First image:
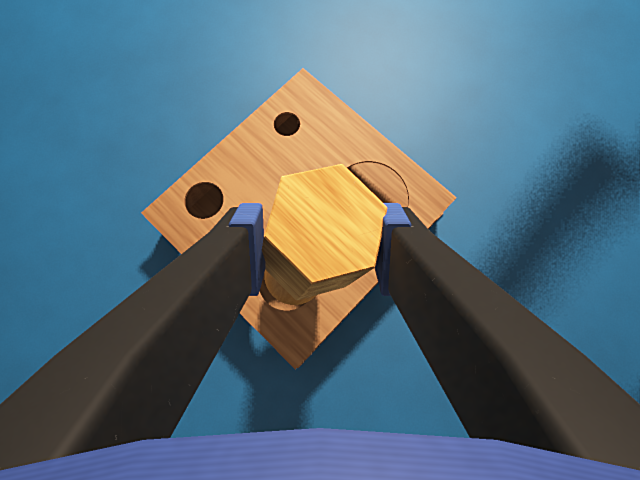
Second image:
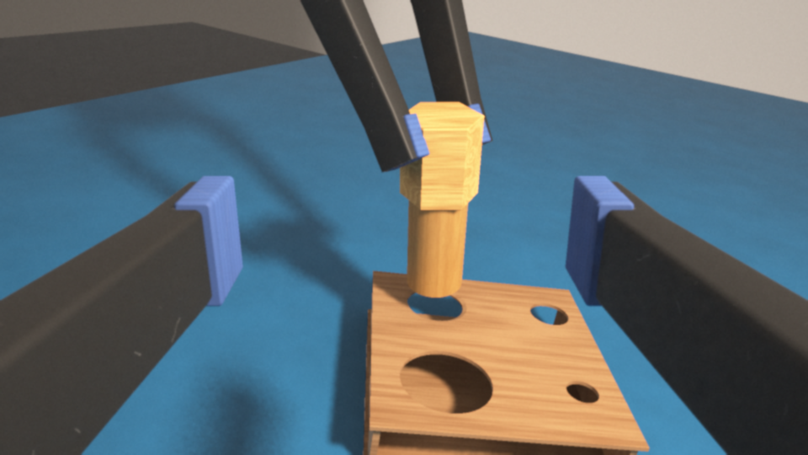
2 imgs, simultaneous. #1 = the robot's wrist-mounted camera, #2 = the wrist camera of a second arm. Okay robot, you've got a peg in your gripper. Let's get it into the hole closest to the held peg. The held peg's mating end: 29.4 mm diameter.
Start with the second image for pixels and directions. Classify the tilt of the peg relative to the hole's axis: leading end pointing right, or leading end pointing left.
Right
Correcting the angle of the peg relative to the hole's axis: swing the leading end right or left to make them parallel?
Left
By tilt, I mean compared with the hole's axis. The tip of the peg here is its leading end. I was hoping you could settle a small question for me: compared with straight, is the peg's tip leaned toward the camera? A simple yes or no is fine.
No
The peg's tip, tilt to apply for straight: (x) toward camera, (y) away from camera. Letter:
x
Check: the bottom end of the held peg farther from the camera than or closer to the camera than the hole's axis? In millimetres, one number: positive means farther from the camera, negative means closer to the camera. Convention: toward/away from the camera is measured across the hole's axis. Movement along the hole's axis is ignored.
-4
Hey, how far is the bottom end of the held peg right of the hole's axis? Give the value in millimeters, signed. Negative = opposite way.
-3
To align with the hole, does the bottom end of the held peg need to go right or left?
Right
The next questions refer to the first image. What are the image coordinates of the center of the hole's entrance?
[287, 280]
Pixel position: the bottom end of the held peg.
[294, 275]
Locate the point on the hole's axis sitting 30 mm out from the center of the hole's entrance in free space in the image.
[282, 269]
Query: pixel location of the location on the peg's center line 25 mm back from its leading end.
[300, 265]
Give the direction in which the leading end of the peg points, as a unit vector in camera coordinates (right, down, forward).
[-0.16, 0.24, 0.96]
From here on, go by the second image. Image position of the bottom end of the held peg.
[434, 280]
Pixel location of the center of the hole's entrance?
[435, 303]
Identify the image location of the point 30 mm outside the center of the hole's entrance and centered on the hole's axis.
[444, 255]
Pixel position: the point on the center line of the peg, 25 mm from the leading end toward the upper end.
[436, 241]
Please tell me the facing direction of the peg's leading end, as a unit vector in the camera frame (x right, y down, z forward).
[-0.01, 0.85, 0.53]
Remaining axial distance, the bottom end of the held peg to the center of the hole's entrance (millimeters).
16 mm
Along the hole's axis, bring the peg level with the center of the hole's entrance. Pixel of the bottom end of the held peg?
[429, 305]
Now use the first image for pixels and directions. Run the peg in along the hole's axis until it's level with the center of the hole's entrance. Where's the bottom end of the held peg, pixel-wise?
[296, 280]
